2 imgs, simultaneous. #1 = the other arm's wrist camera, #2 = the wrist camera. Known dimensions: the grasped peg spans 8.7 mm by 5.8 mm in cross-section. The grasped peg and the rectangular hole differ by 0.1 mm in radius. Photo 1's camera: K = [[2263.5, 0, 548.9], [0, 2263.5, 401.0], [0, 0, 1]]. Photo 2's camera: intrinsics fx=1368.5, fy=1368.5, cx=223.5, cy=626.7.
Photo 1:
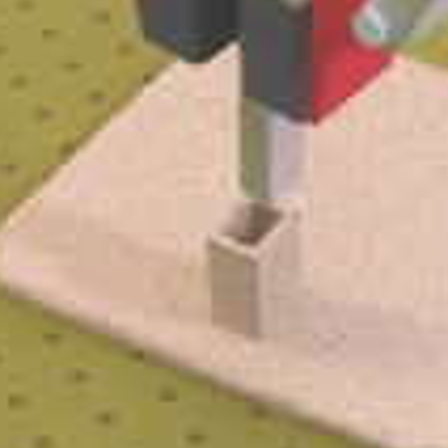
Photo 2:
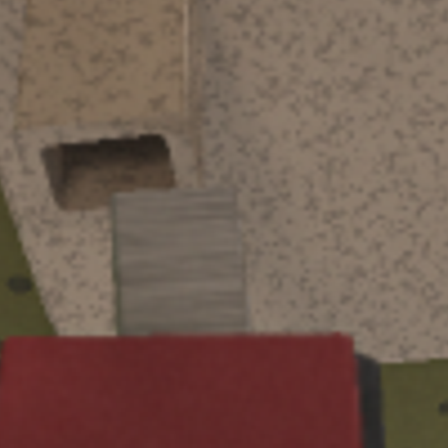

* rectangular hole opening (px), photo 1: (252, 223)
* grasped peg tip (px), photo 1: (272, 183)
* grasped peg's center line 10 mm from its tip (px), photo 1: (272, 127)
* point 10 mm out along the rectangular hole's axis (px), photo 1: (248, 171)
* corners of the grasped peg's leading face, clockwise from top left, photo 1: (237, 189), (275, 162), (306, 177), (268, 205)
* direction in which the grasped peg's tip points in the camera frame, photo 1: [-0.08, 0.73, 0.67]
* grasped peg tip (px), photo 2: (175, 222)
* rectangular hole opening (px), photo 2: (110, 174)
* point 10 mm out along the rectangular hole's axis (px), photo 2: (104, 279)
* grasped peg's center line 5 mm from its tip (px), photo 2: (179, 275)
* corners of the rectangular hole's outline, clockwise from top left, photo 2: (37, 146), (165, 132), (180, 200), (58, 213)
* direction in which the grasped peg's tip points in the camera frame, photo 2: [-0.08, -0.86, 0.50]
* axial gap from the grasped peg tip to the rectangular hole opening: 5 mm
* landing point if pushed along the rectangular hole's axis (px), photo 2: (176, 175)
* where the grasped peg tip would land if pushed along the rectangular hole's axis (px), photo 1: (273, 207)
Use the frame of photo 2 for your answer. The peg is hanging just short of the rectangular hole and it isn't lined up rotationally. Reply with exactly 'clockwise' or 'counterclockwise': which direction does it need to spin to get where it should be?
counterclockwise
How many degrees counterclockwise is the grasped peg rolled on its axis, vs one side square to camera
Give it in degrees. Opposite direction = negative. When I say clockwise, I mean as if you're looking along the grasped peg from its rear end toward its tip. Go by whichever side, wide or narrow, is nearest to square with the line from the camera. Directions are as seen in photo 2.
-1
